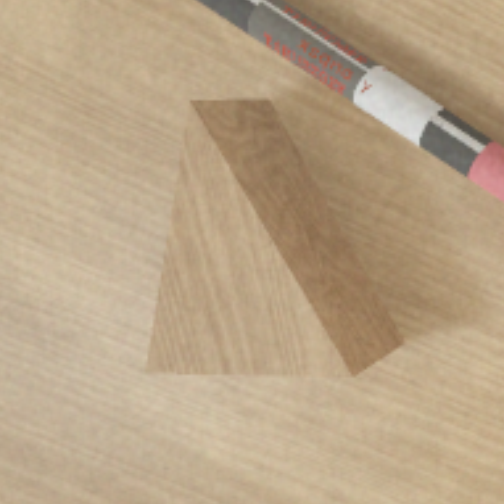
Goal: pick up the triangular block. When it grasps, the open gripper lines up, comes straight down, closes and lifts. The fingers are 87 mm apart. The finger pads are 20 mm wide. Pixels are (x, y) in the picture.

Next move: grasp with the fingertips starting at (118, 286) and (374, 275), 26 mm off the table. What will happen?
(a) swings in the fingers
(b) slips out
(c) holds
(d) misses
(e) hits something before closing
c
